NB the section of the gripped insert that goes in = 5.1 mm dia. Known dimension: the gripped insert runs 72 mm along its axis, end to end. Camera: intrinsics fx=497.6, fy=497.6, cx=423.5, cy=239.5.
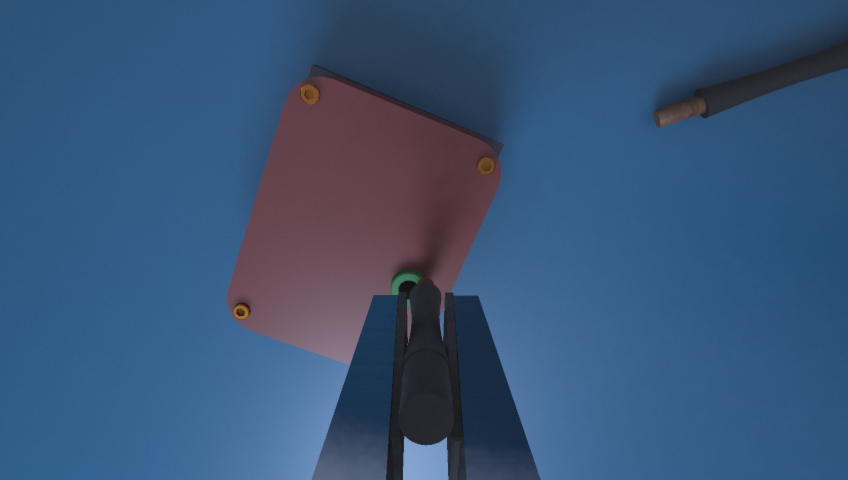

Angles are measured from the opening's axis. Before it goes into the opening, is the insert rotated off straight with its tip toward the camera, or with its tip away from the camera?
It's rotated with its tip away from the camera.

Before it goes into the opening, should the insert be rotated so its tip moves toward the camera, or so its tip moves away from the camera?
It should be rotated so its tip moves toward the camera.

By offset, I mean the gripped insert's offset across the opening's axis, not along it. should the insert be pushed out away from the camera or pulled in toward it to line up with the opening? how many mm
pushed out away from the camera, 1.5 mm

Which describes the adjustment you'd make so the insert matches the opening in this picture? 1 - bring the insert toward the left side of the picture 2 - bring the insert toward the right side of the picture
1
